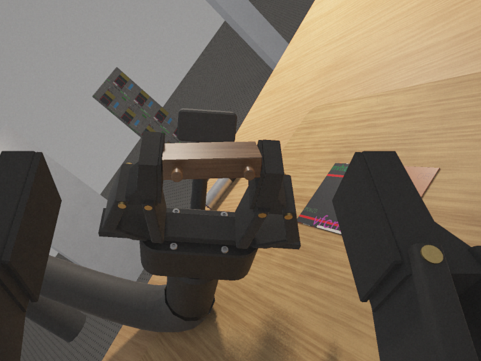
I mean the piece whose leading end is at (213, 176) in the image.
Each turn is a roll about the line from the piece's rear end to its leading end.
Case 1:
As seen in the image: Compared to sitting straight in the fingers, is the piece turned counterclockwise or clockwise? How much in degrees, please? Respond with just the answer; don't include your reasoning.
counterclockwise, 5°
